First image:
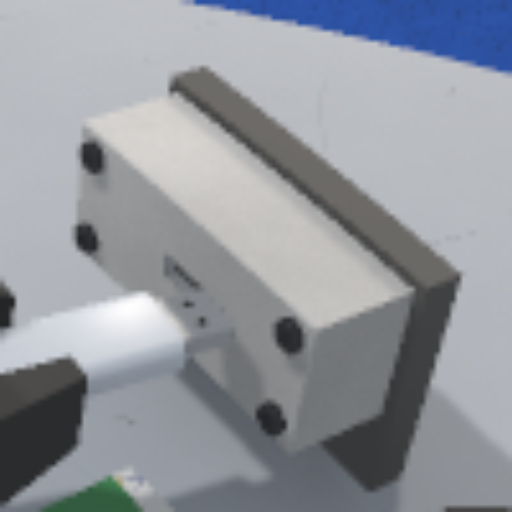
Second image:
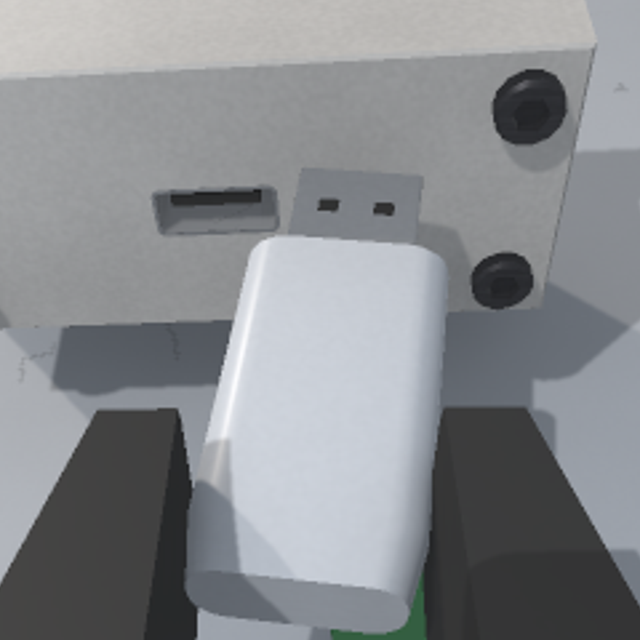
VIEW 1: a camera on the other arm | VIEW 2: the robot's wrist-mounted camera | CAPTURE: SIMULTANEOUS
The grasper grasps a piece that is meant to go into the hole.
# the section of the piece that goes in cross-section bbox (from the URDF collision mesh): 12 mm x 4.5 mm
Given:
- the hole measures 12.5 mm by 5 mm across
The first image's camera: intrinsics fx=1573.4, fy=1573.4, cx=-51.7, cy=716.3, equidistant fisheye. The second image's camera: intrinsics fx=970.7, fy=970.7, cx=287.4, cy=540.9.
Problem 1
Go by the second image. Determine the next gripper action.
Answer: Swing the piece's rear end 7.5 degrees right, pivoting on its tip. Turn it 2.3 degrees counterclockwise, as seen from its rear end. Shift the piece 15.0 mm left and 5.8 mm away from the camera. Then push it straight in.

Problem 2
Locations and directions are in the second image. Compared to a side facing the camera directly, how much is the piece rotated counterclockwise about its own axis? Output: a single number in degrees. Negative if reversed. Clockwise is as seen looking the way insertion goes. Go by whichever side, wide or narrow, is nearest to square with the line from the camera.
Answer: +5.2
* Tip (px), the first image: [219, 315]
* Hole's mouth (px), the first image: [184, 282]
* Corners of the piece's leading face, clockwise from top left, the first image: [205, 286], [237, 326], [233, 344], [202, 303]
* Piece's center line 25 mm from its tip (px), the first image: [101, 347]
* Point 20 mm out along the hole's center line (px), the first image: [100, 314]
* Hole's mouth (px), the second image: [216, 211]
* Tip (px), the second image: [361, 189]
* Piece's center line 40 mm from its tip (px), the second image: [310, 514]
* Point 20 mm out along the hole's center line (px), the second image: [205, 346]
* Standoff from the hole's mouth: 3.6 mm
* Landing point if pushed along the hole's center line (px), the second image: [360, 166]
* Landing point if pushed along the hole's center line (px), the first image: [234, 309]
